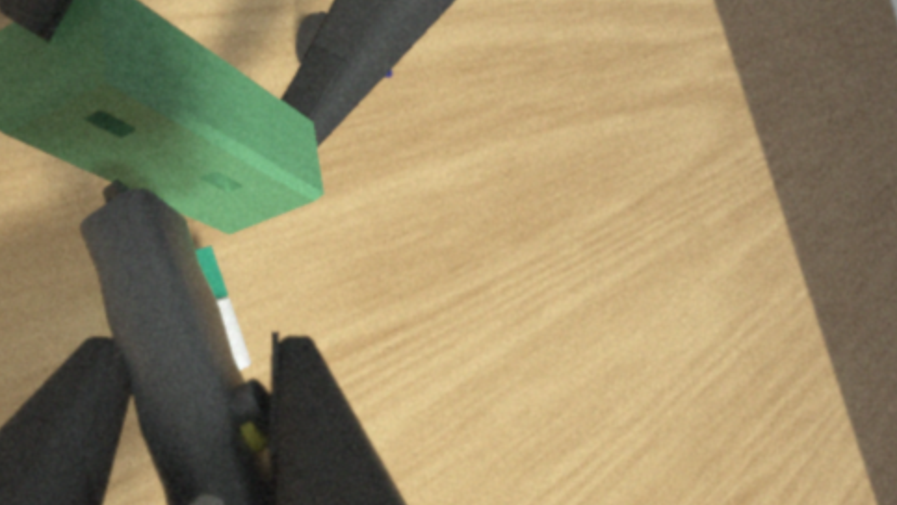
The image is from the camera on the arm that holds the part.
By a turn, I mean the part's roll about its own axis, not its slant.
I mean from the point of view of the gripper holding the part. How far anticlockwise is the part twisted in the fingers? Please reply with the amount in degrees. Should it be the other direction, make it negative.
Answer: 28

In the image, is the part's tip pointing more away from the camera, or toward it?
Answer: Away

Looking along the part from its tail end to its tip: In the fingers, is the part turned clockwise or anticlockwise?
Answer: Anticlockwise

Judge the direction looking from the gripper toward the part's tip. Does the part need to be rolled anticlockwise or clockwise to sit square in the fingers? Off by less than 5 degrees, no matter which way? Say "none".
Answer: Clockwise
